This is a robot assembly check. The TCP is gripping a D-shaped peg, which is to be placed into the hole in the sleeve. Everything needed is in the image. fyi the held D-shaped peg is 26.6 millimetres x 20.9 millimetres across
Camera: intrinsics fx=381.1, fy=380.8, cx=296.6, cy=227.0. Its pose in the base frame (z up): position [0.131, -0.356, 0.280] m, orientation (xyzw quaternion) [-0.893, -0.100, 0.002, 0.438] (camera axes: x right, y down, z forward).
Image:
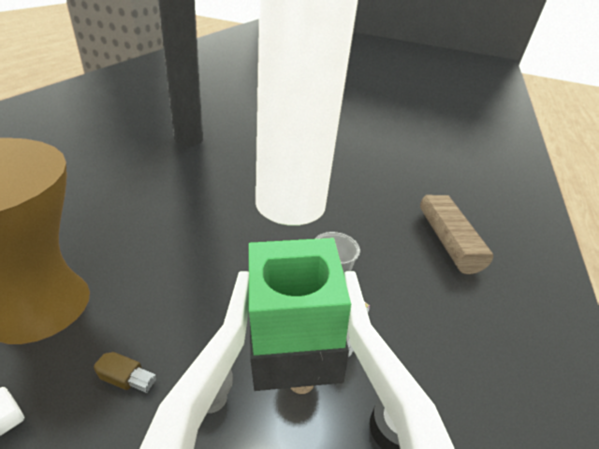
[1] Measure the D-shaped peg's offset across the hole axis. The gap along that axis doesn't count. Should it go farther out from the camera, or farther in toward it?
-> Farther in toward the camera, 7.6 mm.
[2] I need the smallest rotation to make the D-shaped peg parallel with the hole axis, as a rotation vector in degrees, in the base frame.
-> [2, -4, 0]
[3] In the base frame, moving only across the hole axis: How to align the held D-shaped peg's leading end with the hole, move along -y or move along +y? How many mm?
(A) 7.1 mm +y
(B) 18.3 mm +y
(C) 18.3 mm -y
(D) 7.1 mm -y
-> D
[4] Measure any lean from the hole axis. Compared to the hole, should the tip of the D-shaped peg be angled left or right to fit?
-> Right.
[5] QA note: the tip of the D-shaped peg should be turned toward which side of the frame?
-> Right
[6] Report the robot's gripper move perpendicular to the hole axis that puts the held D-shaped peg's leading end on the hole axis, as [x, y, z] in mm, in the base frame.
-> [3.7, -7.1, 0.1]
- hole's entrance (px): (295, 270)
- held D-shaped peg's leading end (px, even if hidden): (290, 205)
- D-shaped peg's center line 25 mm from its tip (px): (295, 146)
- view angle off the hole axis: 45°
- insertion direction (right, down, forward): [-0.01, 0.78, 0.63]
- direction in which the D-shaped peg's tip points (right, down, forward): [-0.08, 0.79, 0.61]
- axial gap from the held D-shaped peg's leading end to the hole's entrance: 27.3 mm
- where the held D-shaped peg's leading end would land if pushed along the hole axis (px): (290, 257)
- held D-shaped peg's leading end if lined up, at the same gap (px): (296, 217)
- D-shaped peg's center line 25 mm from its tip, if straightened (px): (290, 146)
